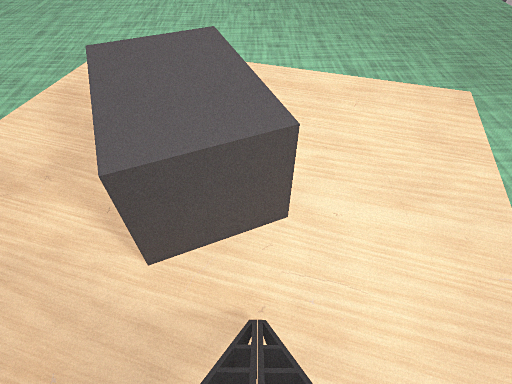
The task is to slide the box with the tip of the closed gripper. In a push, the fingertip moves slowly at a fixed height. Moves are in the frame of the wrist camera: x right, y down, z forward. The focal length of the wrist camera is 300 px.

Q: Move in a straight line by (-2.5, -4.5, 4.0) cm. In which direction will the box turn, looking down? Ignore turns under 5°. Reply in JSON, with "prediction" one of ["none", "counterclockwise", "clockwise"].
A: {"prediction": "none"}

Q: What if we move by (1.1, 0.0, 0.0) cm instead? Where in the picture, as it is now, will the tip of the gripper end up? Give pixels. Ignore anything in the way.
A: (283, 325)
